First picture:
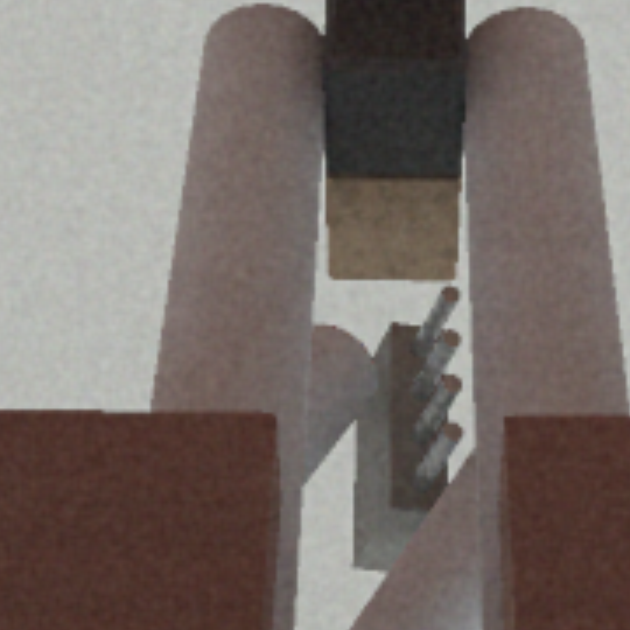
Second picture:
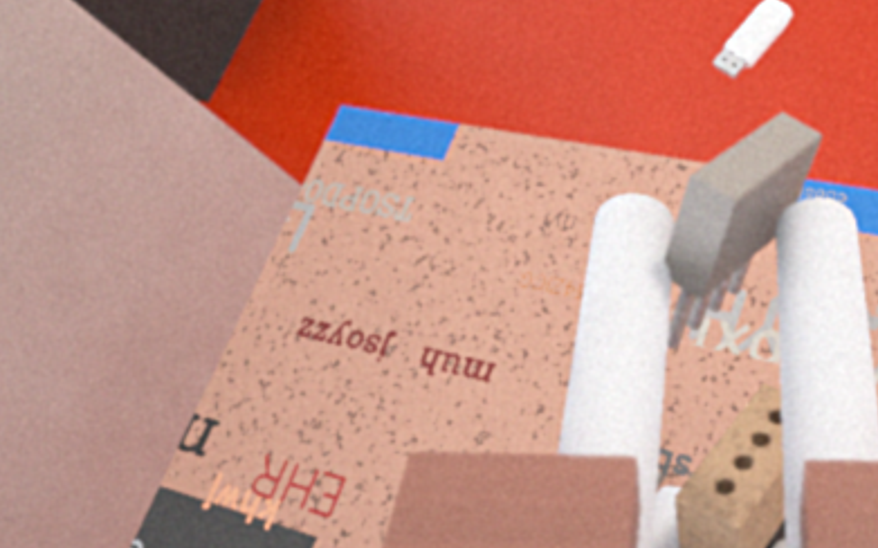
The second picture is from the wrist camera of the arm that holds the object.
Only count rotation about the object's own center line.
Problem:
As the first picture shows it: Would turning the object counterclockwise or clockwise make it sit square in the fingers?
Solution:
clockwise
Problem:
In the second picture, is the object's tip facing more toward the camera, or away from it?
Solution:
away
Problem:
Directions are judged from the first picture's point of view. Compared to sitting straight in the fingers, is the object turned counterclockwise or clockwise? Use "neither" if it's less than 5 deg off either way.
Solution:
counterclockwise
